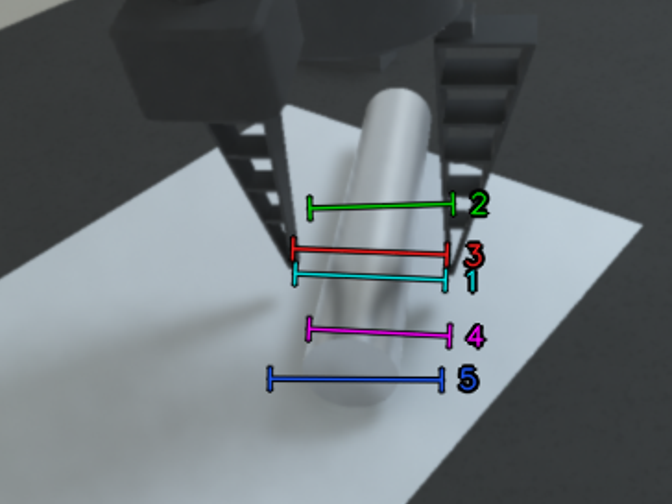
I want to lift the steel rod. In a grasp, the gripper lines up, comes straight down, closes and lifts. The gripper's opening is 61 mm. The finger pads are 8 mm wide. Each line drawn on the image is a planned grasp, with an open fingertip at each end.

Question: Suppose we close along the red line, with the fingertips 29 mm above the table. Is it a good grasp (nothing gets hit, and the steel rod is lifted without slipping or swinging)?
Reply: No.
